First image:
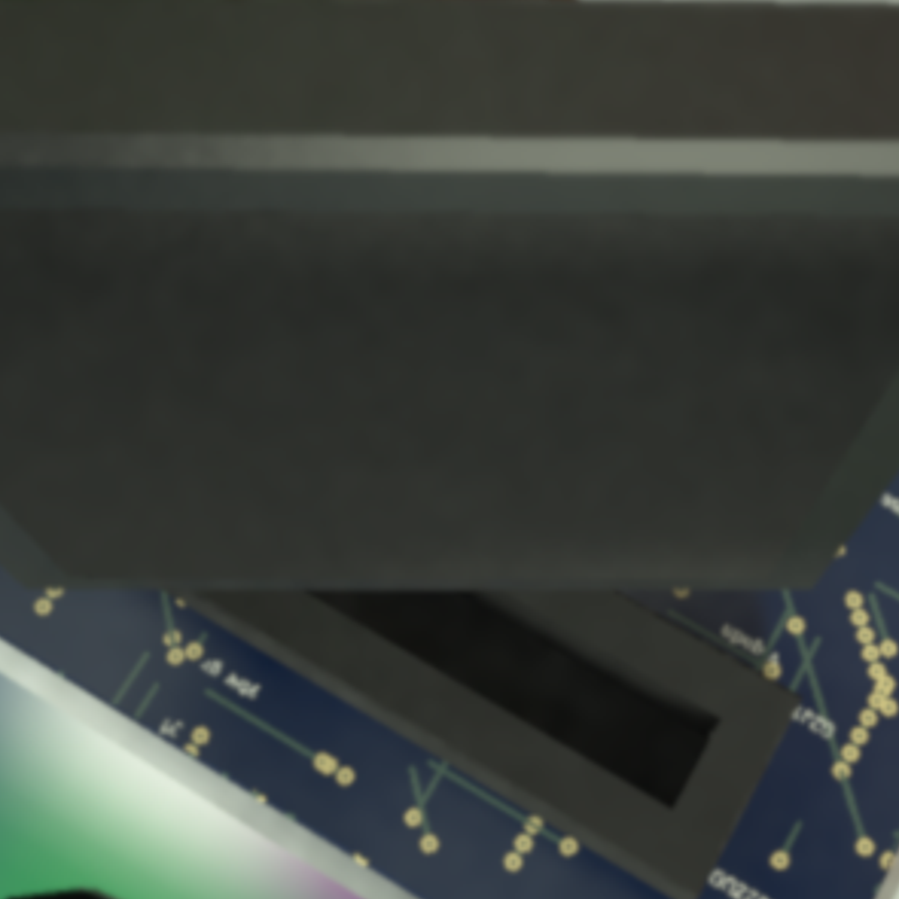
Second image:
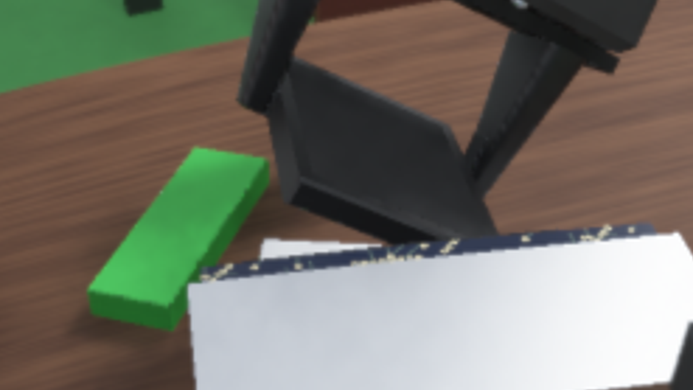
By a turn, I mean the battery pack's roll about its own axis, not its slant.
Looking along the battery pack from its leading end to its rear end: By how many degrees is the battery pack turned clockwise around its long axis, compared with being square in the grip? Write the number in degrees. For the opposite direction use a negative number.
0
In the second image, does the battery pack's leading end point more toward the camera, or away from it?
toward
